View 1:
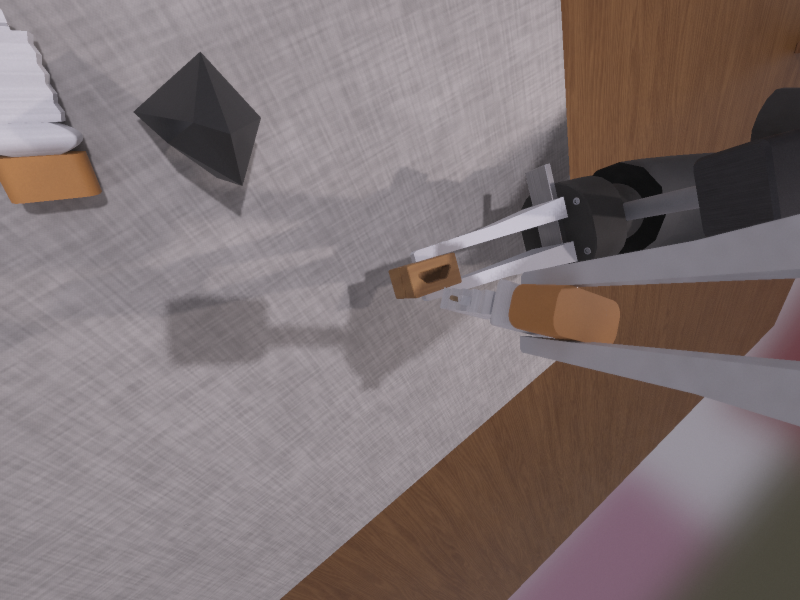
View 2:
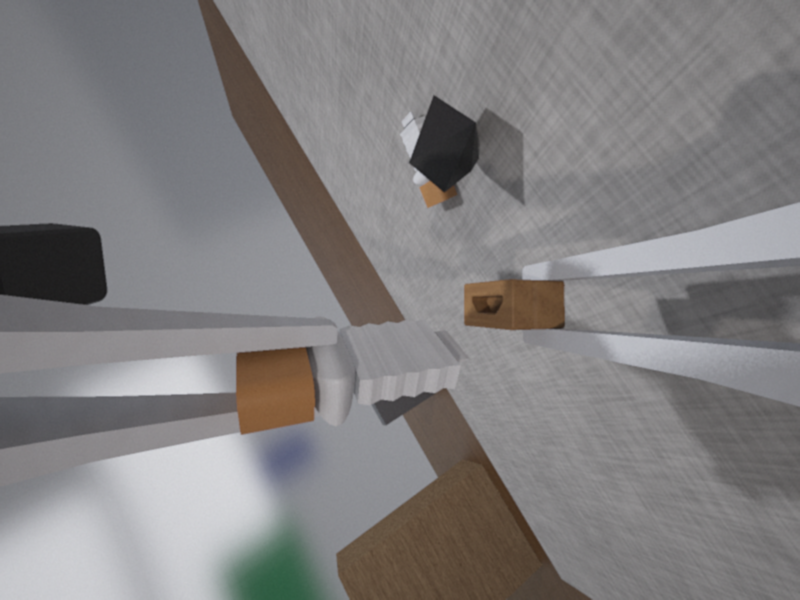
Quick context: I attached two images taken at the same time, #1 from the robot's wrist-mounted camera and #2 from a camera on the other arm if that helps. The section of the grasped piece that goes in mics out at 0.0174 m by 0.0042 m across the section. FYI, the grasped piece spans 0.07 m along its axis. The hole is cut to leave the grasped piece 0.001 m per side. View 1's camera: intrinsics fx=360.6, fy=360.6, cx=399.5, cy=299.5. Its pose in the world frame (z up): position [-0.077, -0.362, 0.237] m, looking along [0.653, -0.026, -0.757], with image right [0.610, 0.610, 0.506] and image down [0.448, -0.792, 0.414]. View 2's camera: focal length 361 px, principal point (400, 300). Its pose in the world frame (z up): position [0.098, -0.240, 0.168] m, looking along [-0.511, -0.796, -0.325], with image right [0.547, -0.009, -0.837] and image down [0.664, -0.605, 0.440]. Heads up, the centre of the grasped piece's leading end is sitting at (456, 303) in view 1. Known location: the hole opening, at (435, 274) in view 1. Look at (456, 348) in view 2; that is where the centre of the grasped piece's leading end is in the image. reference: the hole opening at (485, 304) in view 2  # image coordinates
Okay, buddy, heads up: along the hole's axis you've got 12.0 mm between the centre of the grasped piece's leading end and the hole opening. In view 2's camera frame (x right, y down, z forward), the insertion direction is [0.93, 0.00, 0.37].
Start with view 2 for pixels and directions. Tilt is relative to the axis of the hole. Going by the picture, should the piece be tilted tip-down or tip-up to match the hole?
tip-down
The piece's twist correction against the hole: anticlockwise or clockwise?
The twist correction is anticlockwise.
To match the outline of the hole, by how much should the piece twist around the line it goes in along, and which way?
Anticlockwise, 30°.
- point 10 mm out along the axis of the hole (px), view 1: (446, 273)
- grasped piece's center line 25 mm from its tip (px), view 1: (491, 306)
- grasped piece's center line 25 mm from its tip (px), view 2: (390, 357)
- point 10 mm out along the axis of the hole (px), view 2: (461, 304)
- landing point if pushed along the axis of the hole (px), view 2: (485, 347)
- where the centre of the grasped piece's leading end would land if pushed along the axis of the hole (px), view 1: (443, 303)
